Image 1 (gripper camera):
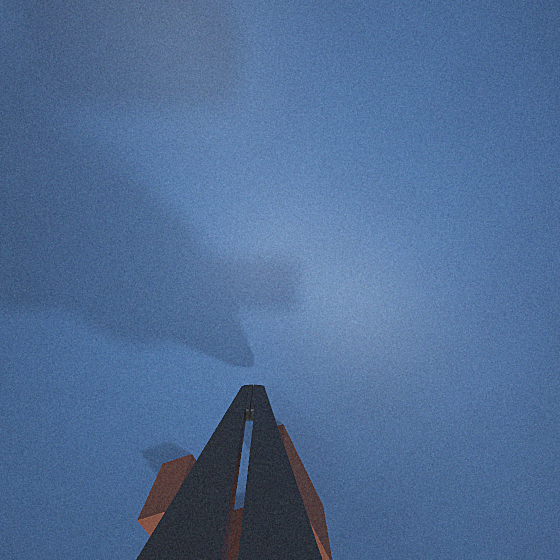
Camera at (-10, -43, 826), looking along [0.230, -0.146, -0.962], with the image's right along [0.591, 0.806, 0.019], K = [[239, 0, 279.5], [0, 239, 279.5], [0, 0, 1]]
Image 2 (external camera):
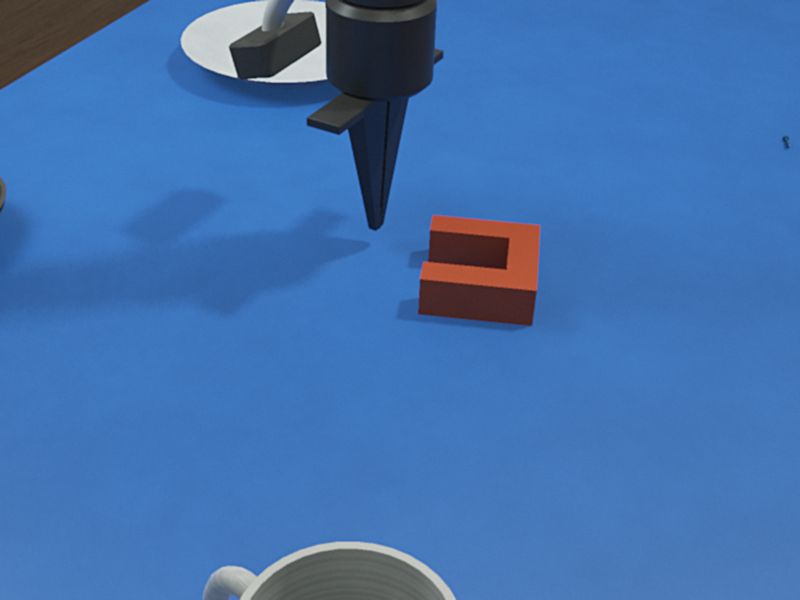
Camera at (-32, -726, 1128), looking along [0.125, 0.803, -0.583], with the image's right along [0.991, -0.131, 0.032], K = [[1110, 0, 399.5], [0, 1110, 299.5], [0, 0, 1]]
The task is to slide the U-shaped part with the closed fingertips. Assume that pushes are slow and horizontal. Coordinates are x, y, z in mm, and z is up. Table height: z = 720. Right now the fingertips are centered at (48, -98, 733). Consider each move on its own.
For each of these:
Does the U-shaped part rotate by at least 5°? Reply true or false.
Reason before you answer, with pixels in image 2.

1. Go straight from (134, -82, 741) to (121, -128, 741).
Center of mass: (489, 269)
Path: (497, 199) to (493, 236)
The line of the push goes through the center of mass.
That leaves almost no lever to turn it.
Answer: false

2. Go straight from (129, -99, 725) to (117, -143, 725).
Center of mass: (489, 269)
Path: (494, 233) to (490, 270)
The line of the push goes through the center of mass.
That leaves almost no lever to turn it.
Answer: false

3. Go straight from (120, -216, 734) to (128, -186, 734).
Center of mass: (489, 269)
Path: (519, 327) to (521, 297)
Looking along the push, its line passes 22 mm right of the center of mass.
Pushing on the right turns it counterclockwise.
Answer: true

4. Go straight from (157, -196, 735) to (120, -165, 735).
Center of mass: (489, 269)
Path: (572, 302) to (501, 276)
Looking along the push, its line passes 6 mm left of the center of mass.
Pushing on the left turns it clockwise.
Answer: true

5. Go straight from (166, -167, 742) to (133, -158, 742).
Center of mass: (489, 269)
Path: (575, 266) to (520, 260)
The line of the push goes through the center of mass.
That leaves almost no lever to turn it.
Answer: false
